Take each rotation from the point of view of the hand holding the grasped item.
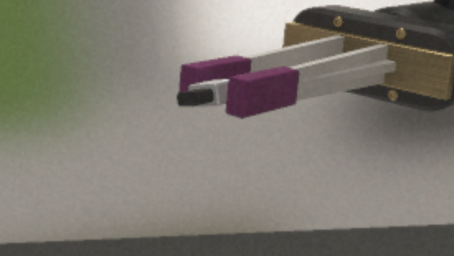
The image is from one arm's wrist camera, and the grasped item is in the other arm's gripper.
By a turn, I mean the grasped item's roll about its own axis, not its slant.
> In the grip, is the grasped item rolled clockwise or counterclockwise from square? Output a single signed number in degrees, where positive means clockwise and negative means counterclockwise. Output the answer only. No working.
+16
